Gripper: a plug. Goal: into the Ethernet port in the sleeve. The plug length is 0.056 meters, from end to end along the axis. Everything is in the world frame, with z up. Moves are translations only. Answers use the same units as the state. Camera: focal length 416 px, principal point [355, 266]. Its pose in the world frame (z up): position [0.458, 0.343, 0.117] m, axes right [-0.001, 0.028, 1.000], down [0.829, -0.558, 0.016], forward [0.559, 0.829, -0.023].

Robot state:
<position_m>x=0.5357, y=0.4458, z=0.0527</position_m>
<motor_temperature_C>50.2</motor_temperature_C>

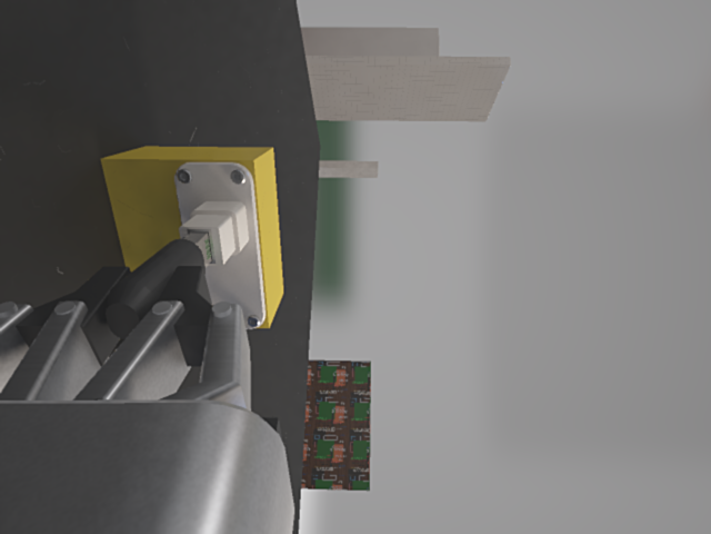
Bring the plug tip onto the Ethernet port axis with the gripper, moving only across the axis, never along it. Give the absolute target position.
x=0.5357, y=0.4458, z=0.0527
